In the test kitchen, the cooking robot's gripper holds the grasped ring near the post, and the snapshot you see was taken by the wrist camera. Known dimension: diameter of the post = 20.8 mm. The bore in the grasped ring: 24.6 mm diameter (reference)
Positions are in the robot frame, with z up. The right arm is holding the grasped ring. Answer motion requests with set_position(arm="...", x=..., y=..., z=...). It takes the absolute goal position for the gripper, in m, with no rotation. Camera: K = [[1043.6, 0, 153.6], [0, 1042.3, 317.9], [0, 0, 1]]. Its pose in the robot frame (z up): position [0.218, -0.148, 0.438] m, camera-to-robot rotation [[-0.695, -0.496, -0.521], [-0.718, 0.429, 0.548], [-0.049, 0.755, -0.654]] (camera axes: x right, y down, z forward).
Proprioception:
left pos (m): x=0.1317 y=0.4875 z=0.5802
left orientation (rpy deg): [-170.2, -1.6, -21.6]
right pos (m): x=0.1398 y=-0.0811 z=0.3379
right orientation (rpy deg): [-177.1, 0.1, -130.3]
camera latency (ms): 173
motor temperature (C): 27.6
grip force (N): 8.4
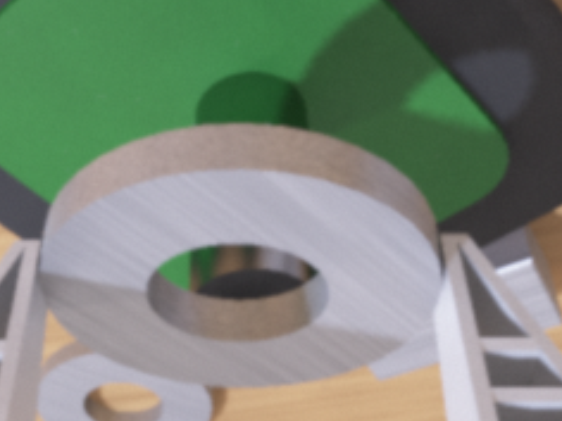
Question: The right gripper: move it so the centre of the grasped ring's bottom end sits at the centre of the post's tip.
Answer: set_position(arm="right", x=0.1235, y=-0.0705, z=0.3323)
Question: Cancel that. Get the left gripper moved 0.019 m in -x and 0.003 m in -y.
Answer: set_position(arm="left", x=0.1127, y=0.4845, z=0.5802)
